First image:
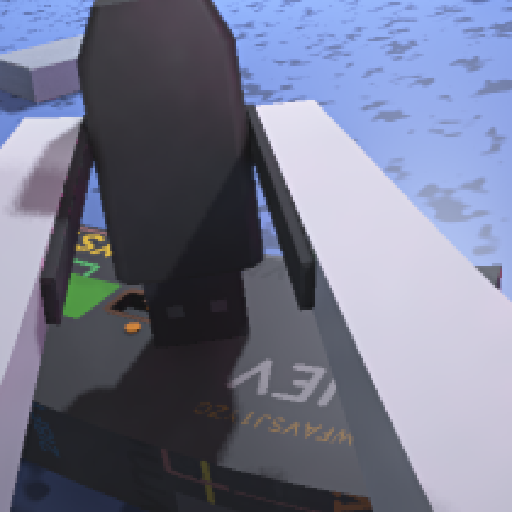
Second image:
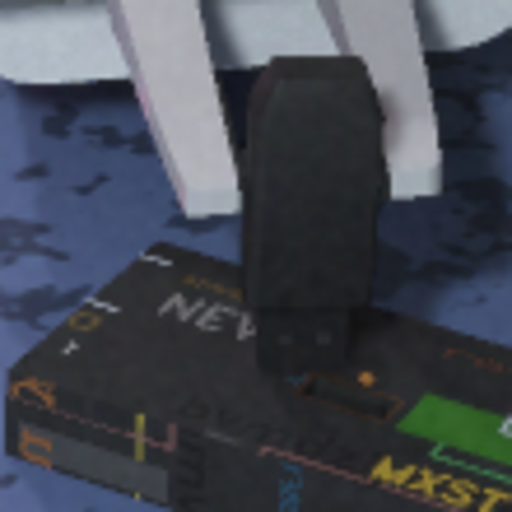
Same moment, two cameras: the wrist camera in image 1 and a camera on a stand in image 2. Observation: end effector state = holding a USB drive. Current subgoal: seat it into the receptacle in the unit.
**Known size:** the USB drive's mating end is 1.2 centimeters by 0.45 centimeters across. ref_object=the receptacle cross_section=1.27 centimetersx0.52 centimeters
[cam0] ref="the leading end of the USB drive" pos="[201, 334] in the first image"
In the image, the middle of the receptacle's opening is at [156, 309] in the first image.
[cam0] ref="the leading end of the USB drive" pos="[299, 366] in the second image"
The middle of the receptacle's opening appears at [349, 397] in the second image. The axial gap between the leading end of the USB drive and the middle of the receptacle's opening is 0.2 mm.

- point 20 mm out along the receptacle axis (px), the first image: [134, 186]
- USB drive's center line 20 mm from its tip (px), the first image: [181, 204]
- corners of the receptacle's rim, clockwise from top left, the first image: [108, 308], [130, 291], [206, 307], [185, 327]
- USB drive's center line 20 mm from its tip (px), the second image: [308, 240]
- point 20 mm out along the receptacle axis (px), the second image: [358, 270]
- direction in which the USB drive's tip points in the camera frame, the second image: [-0.06, 0.91, 0.42]
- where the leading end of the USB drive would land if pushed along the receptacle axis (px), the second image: [299, 367]
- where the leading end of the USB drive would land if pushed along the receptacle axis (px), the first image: [201, 334]

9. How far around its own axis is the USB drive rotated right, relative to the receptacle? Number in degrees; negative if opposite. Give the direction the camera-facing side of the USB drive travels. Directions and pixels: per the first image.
34

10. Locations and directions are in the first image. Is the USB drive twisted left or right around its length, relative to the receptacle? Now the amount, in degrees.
34° right

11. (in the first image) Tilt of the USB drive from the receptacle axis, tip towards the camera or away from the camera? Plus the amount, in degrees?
0°

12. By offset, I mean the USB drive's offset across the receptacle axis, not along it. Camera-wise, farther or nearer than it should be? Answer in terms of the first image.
Nearer

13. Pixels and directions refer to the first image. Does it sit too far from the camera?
No.

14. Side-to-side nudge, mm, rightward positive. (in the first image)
-5.3 mm

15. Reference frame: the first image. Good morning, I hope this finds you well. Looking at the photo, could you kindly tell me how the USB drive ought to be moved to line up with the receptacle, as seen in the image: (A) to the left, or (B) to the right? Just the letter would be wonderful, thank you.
A
